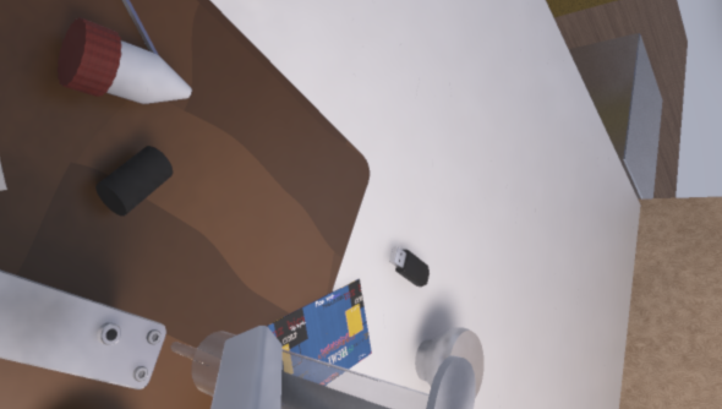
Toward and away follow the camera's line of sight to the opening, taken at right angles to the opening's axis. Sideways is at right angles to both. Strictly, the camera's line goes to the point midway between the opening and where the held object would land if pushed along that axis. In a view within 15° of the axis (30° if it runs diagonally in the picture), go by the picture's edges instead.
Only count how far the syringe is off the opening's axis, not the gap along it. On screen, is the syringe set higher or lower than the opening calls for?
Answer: higher
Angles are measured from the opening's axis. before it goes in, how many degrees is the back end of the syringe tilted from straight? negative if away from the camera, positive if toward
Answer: -5°
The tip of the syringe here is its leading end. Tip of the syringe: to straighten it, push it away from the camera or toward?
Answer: Away
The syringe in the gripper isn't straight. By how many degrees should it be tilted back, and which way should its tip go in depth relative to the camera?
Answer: 5°, tip away from the camera
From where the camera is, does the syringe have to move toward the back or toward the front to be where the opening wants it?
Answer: front
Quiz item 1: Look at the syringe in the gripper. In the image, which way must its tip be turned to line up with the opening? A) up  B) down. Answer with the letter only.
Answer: B
